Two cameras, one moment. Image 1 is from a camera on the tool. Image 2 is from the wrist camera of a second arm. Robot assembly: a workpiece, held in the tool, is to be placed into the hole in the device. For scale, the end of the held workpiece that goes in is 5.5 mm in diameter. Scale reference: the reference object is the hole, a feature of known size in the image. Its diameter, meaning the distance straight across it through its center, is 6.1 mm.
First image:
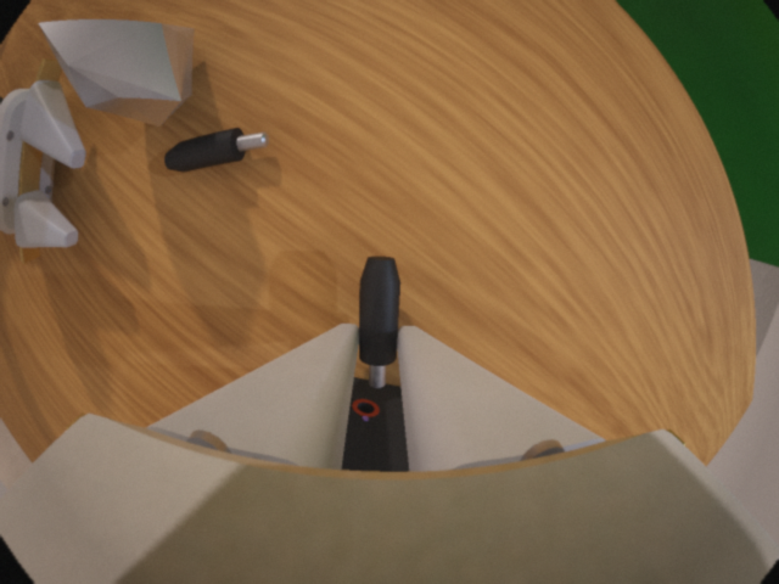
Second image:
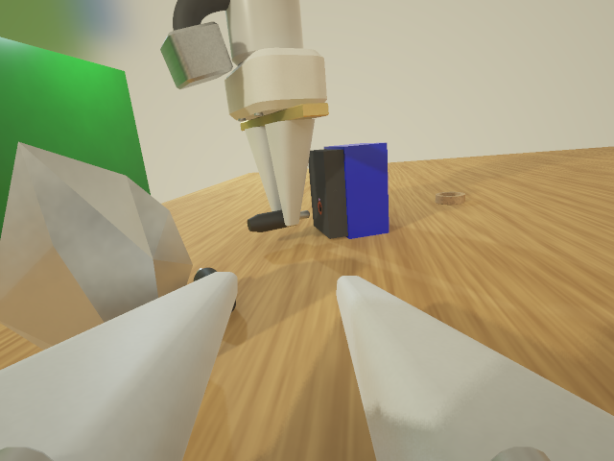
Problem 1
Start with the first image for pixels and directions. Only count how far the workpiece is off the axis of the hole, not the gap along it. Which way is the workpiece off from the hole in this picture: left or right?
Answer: right

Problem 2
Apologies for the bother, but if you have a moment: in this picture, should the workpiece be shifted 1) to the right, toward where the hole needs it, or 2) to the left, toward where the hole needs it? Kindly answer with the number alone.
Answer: 2

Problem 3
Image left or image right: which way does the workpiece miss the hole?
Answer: Image right

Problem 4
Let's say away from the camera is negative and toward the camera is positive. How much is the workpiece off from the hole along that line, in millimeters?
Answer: -3.8 mm

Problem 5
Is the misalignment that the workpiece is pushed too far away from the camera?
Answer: Yes

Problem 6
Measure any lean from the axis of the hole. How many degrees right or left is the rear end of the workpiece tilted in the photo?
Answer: 12° left.

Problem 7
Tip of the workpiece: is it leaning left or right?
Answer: Right.

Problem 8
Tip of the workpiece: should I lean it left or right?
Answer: Left.
